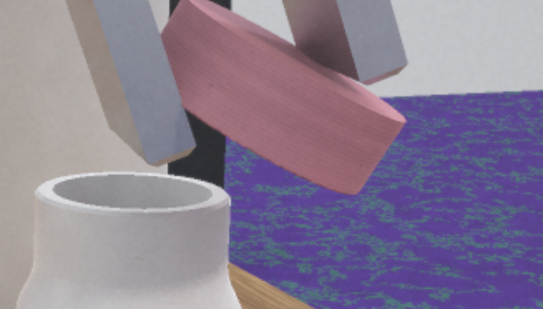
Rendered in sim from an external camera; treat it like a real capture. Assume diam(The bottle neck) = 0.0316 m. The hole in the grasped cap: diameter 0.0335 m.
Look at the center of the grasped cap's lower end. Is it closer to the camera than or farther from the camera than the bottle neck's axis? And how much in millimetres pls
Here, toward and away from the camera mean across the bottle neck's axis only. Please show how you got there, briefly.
Bottom at (248, 127), bottle neck at (131, 190)
Gap along the axis ≈ 13.7 mm
Pushed straight on, it lands at (244, 217)
Its miss has a component of 21.8 px closer to the camera
Scale that way ≈ 1.41 px/mm
Offset = 21.8 / 1.41 = 15.5 mm
Answer: closer, 15.5 mm
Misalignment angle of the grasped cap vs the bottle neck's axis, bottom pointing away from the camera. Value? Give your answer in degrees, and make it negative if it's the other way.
+1
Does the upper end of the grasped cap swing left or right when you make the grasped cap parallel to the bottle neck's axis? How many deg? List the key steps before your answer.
Bottom at (248, 127)
10 mm back along its center line: (284, 69)
If it were straight, that would be at (251, 60)
The difference has a component of 33.9 px right
At about 7.04 px/mm, that's 33.9 / 7.04 = 4.8 mm
Its upper end leans asin(4.8 / 10) = 29° that way, so its bottom points left
Answer: left, 29°
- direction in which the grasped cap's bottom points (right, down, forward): [-0.47, 0.84, 0.28]
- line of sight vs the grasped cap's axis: 82°
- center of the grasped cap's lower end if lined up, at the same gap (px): (134, 108)
